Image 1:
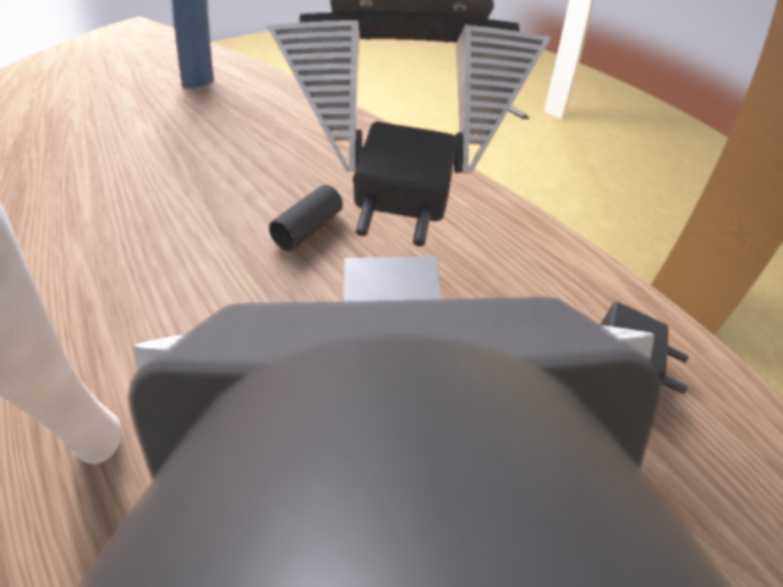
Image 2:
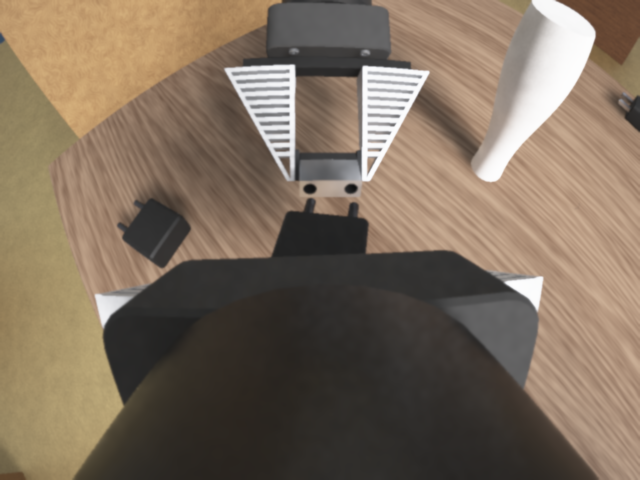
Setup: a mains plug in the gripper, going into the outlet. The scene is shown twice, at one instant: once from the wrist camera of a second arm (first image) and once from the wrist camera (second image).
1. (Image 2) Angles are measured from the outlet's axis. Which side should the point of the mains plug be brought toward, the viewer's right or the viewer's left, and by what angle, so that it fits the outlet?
The viewer's left, 12°

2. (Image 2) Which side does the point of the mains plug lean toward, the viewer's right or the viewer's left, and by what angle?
The viewer's right, 12°

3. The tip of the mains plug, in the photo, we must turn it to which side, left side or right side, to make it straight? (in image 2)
left

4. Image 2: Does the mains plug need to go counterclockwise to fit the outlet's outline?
No

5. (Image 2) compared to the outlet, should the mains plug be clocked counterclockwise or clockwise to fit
clockwise

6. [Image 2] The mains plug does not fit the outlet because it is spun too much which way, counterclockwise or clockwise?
counterclockwise
